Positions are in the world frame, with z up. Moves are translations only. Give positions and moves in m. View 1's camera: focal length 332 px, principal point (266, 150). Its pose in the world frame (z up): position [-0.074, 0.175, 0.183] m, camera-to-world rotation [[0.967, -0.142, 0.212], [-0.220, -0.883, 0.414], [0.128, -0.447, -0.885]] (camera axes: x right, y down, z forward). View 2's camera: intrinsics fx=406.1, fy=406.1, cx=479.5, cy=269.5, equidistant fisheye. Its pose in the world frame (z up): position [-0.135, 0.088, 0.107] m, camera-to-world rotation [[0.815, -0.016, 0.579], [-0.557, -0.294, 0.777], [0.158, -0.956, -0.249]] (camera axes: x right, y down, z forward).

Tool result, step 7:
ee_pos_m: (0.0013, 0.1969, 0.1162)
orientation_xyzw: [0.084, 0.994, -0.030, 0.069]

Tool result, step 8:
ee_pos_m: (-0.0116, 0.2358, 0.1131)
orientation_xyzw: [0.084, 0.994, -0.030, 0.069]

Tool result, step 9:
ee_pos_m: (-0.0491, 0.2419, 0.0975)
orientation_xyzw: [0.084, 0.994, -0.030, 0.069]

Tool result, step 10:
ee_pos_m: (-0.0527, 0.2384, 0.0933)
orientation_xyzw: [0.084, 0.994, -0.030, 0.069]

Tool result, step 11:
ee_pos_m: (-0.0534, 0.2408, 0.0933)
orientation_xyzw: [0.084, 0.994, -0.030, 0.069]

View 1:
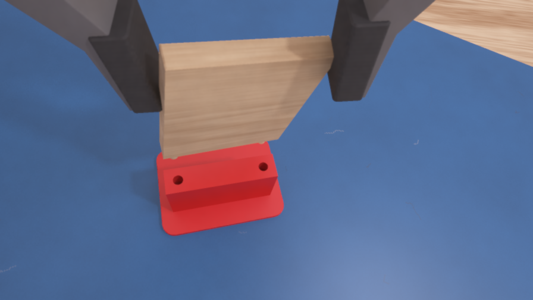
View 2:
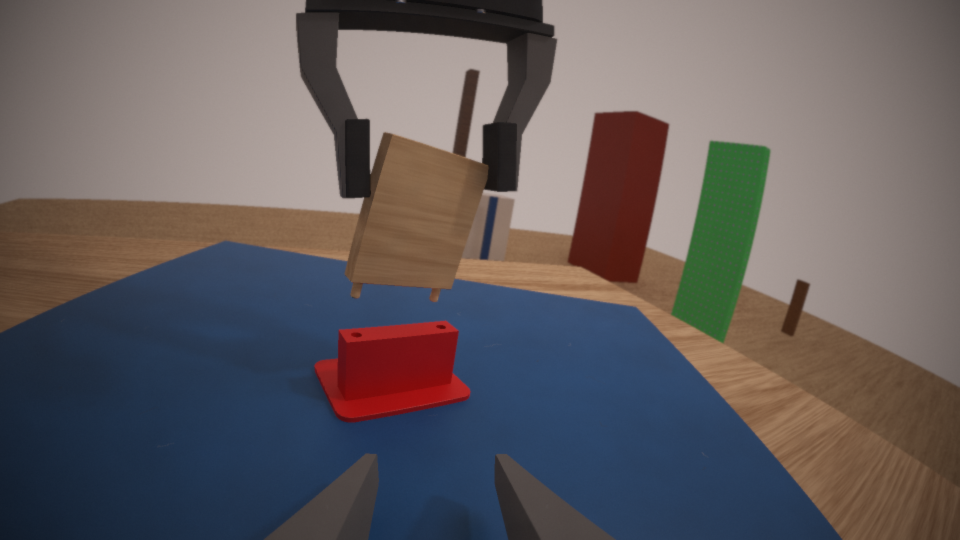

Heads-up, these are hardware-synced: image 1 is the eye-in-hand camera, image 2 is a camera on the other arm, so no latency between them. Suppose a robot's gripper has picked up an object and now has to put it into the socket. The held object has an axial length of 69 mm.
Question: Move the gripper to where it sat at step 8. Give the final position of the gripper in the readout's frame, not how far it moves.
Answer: (-0.0116, 0.2358, 0.1131)

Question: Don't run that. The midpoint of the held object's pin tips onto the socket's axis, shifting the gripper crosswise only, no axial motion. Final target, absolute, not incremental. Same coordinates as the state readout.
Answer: (-0.0533, 0.2330, 0.0933)
